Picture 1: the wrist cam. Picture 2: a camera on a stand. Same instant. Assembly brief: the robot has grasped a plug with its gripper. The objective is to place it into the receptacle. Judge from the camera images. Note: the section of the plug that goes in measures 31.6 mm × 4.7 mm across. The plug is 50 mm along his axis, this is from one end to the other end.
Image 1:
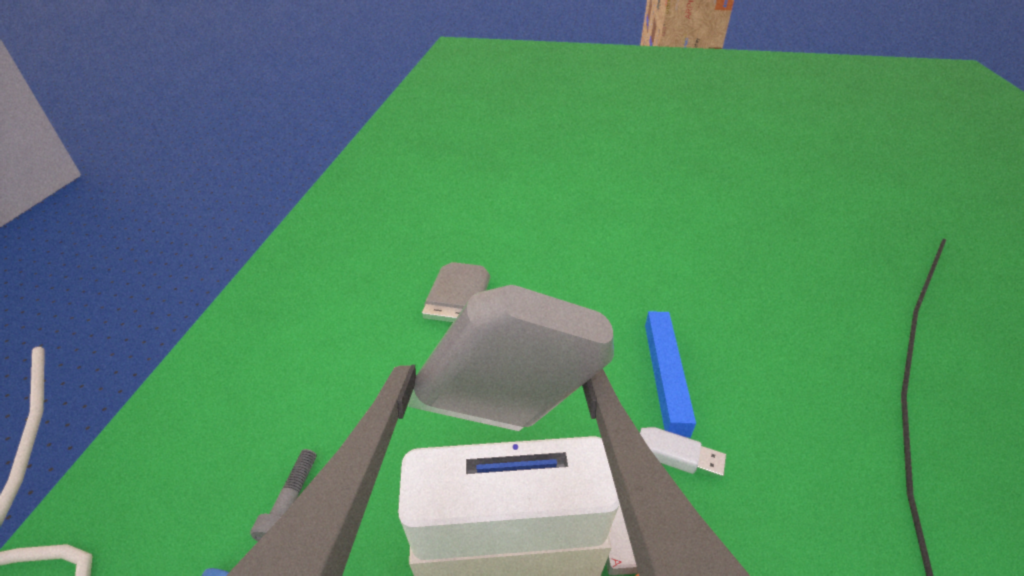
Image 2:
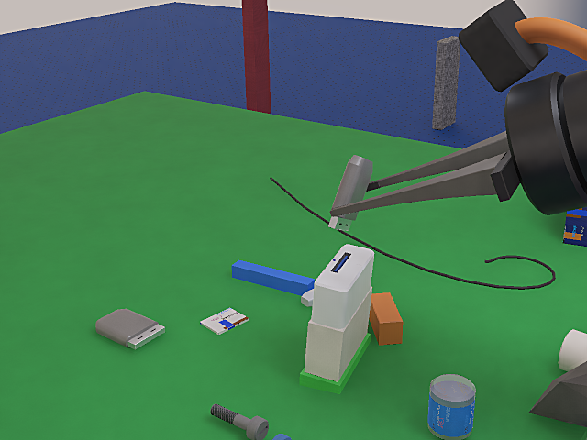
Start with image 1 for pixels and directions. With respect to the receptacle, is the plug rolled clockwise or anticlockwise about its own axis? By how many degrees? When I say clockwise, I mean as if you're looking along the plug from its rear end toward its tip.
clockwise, 4°

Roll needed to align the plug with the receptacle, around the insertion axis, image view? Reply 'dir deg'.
ccw 4

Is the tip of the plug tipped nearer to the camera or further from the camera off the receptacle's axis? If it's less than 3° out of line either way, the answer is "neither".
further

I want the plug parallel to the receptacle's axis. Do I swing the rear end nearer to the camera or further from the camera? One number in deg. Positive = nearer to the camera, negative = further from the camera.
-7

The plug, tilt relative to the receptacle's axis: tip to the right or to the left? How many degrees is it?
left, 25°

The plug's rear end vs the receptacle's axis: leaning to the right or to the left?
right

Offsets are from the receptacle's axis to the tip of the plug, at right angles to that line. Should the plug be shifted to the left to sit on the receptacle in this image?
No

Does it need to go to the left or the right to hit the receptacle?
right
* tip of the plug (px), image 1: [465, 411]
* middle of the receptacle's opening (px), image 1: [516, 463]
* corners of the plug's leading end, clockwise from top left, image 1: [410, 390], [518, 415], [518, 431], [407, 407]
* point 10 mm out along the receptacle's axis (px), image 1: [517, 447]
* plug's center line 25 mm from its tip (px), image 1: [505, 369]
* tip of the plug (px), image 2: [338, 229]
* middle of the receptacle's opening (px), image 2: [341, 262]
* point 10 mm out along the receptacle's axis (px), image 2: [342, 249]
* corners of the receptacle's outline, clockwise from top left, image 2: [345, 252], [351, 253], [337, 273], [330, 271]
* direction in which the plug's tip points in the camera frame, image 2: [-0.33, 0.94, 0.07]
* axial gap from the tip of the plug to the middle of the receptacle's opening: 32 mm
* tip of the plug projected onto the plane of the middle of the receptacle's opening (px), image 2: [334, 271]
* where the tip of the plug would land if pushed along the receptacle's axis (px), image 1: [471, 466]
